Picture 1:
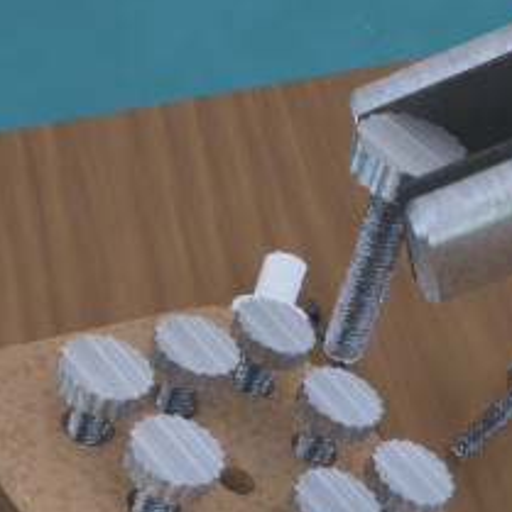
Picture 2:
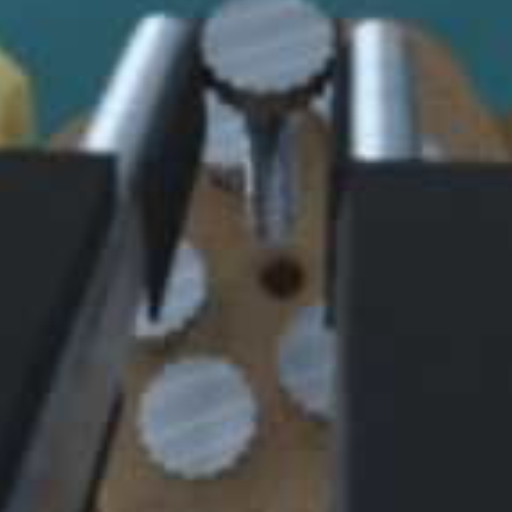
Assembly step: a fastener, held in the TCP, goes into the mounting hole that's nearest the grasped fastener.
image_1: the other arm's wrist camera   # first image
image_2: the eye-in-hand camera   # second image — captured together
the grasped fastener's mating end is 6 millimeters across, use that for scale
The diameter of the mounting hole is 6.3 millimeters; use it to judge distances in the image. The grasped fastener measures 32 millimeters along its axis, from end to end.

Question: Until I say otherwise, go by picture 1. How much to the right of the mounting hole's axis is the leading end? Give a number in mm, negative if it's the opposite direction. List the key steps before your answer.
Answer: Leading end at (342, 350), mounting hole at (239, 475)
Gap along the axis ≈ 27.7 mm
Pushed straight in, it lands at (274, 477)
Its miss has a component of 32.1 px to the right
Scale that way ≈ 6.09 px/mm
Offset = 32.1 / 6.09 = 5.3 mm
So: +5.3
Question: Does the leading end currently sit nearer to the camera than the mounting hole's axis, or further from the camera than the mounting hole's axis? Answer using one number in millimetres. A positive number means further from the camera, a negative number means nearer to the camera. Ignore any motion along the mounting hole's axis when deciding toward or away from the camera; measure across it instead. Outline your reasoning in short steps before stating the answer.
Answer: Picture 1: leading end at (342, 350), mounting hole at (239, 475)
Picture 2: leading end at (273, 223), mounting hole at (282, 273)
Let g be the gap along the axis, d the offset away from picture 1's camera, and s the offset to the right in picture 1
s ≈ 5.3 mm
In picture 1 it looks 23.1 mm out along the axis: 0.75 g + 0.66 d - 0.01 s = 23.1
In picture 2 it looks 5.7 mm out along the axis: 0.42 g - 0.59 d - 0.69 s = 5.7
Solving: g = 27.6 mm, d = 3.8 mm
So: +3.8
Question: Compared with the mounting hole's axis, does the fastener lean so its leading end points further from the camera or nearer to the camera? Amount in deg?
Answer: further, 5°
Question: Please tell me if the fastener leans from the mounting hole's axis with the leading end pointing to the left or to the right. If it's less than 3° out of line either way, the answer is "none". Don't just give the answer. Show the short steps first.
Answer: Leading end at (342, 350)
30 mm back along its center line: (406, 163)
If it were straight, that would be at (438, 168)
The difference has a component of 30.9 px to the left
At about 8.04 px/mm, that's 30.9 / 8.04 = 3.8 mm
Its back end leans asin(3.8 / 30) = 7° that way, so its leading end points to the right
So: right
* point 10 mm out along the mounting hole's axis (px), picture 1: (260, 432)
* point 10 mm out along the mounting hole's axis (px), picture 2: (279, 240)
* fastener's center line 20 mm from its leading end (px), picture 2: (269, 115)
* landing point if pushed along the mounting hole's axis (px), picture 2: (280, 318)
